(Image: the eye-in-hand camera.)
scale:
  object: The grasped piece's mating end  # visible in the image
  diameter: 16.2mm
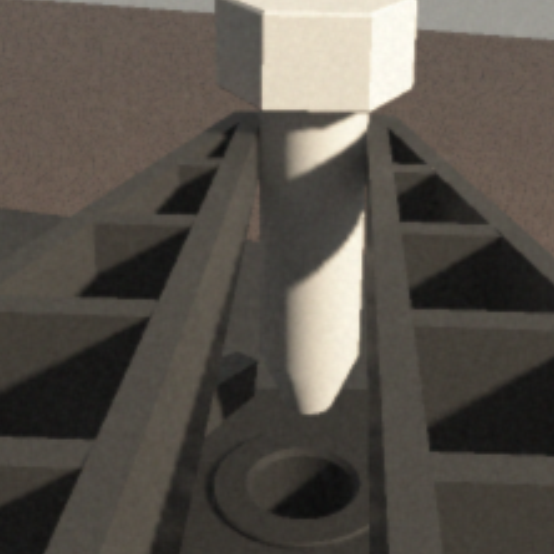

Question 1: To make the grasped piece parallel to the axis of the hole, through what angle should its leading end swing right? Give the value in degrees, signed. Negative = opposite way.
0

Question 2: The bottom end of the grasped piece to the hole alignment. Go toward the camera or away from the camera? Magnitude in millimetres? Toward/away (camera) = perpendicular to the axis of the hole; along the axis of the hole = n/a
Away, 0.1 mm
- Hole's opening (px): [303, 481]
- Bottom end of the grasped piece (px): [307, 399]
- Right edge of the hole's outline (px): [354, 482]
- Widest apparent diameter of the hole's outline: 102 px
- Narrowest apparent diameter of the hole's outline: 64 px
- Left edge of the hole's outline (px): [252, 481]
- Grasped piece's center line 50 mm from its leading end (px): [313, 112]
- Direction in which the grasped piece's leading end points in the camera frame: [-0.03, 0.94, 0.34]

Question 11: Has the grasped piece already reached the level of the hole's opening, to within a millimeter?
No
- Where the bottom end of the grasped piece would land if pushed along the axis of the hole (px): [306, 482]
